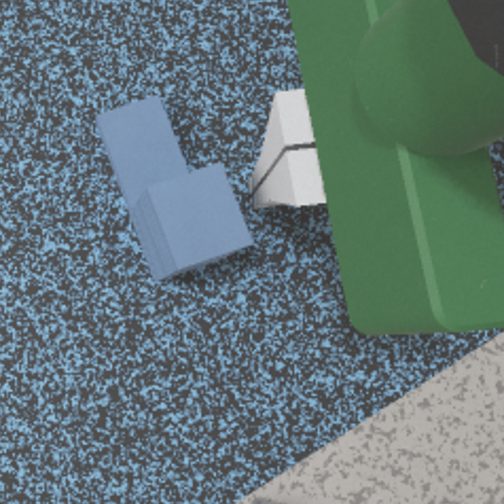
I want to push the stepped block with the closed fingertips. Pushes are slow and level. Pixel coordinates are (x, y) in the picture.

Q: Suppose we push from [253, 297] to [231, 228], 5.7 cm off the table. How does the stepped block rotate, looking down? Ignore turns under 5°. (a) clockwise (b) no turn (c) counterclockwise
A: c

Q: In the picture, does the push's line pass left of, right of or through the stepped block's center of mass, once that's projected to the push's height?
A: Right of it

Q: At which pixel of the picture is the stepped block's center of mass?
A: [177, 212]
